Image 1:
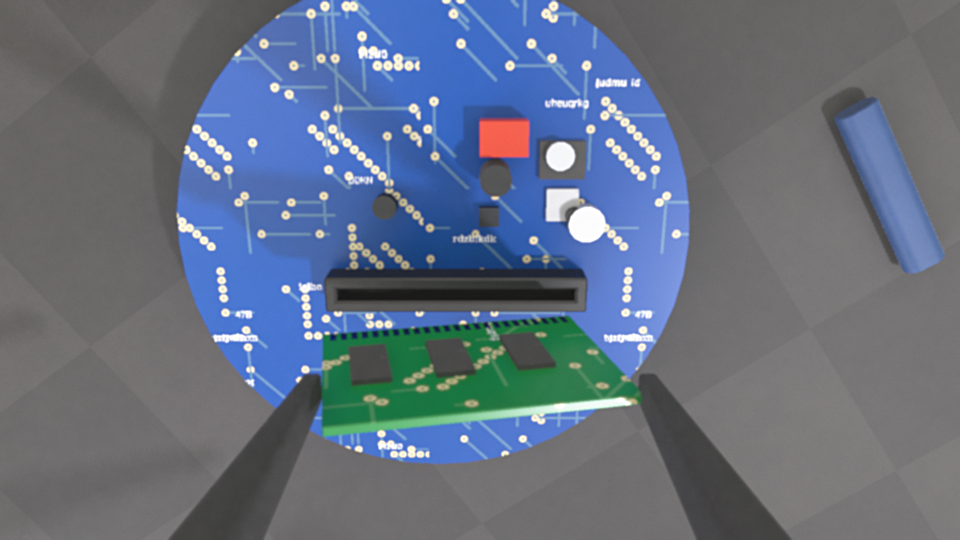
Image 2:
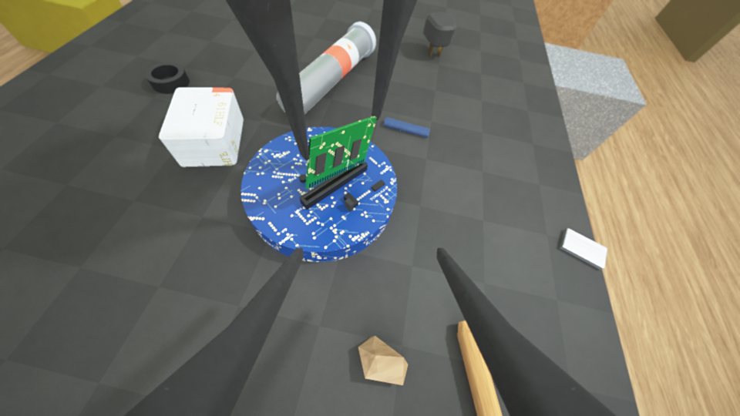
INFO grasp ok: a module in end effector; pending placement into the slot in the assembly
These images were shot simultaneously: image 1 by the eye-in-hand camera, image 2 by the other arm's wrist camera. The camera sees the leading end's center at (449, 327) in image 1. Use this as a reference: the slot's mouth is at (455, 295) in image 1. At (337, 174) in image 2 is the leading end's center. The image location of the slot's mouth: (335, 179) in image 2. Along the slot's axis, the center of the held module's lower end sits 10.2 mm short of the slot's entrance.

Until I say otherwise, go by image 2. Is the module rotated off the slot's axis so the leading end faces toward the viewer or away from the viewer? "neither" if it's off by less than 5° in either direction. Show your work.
Leading end at (337, 174)
30 mm back along its center line: (344, 136)
If it were straight, that would be at (336, 141)
The difference has a component of 5.6 px away from the viewer
At about 1.26 px/mm, that's 5.6 / 1.26 = 4.4 mm
Its rear end leans asin(4.4 / 30) = 8° that way, so its leading end points toward the viewer
Final answer: Toward

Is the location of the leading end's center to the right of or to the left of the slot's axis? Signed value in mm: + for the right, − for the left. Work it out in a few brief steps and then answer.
Leading end at (337, 174), slot at (335, 179)
Gap along the axis ≈ 10.2 mm
Pushed straight in, it lands at (337, 183)
Its miss has a component of 1.8 px to the right
Scale that way ≈ 1.44 px/mm
Offset = 1.8 / 1.44 = 1.2 mm
Final answer: +1.2

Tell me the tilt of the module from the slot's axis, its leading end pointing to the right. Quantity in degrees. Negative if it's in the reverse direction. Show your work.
Leading end at (337, 174)
30 mm back along its center line: (344, 136)
If it were straight, that would be at (336, 141)
The difference has a component of 7.4 px to the right
At about 1.74 px/mm, that's 7.4 / 1.74 = 4.3 mm
Its rear end leans asin(4.3 / 30) = 8° that way, so its leading end points to the left
Final answer: -8

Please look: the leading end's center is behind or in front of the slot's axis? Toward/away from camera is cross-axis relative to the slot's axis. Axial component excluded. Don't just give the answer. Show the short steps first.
Image 2: leading end at (337, 174), slot at (335, 179)
Image 1: leading end at (449, 327), slot at (455, 295)
Let g be the gap along the axis, d the offset away from image 2's camera, and s the offset to the right in image 2
s ≈ 1.2 mm
In image 2 it looks 3.7 mm out along the axis: 0.6 g + 0.8 d = 3.7
In image 1 it looks 6.5 mm out along the axis: 0.35 g - 0.79 d + 0.51 s = 6.5
Solving: g = 10.1 mm, d = -3.0 mm
Final answer: In front
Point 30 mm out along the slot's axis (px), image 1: (450, 355)
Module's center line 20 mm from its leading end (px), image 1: (468, 368)
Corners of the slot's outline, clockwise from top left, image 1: (335, 289), (575, 289), (575, 301), (336, 301)
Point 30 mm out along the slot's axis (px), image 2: (334, 150)
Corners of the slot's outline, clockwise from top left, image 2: (304, 197), (361, 161), (363, 163), (306, 200)
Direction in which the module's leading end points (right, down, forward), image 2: [-0.23, 0.63, 0.74]
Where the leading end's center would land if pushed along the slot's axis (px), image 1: (451, 309)
